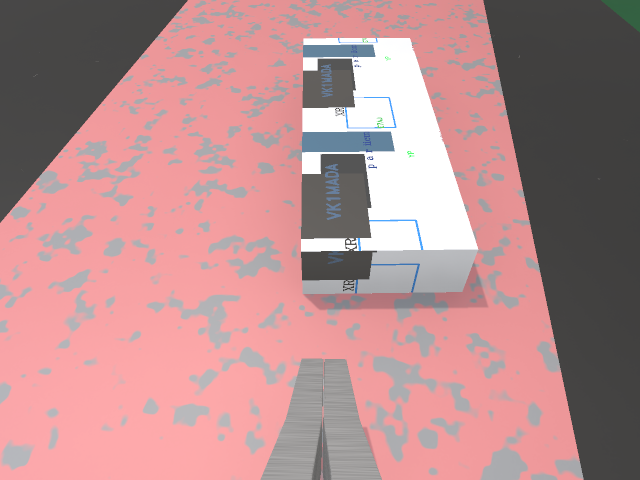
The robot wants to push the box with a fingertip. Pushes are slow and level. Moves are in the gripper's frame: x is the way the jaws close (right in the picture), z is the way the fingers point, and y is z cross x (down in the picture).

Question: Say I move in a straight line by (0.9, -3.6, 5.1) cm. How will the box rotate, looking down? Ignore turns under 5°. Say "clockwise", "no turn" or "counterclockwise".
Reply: no turn
